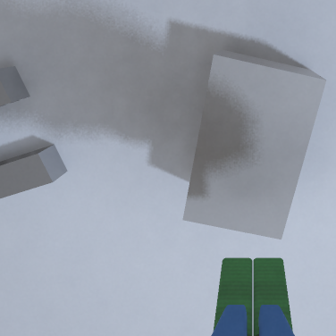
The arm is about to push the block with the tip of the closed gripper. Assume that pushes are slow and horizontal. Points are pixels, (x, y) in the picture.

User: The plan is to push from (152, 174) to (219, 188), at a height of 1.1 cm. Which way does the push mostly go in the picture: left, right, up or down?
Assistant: right

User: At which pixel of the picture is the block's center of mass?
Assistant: (250, 141)

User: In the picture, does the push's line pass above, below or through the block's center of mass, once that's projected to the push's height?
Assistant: Below it

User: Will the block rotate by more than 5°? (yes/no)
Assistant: yes
